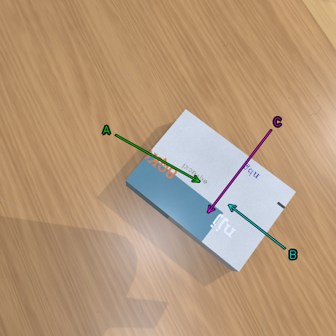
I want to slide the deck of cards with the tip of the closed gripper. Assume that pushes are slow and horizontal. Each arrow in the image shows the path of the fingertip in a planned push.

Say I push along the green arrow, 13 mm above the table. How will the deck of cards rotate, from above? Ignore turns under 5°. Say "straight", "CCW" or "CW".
straight

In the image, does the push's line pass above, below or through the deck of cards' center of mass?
Through it

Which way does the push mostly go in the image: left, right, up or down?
right

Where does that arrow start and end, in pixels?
From (115, 135) to (198, 181)
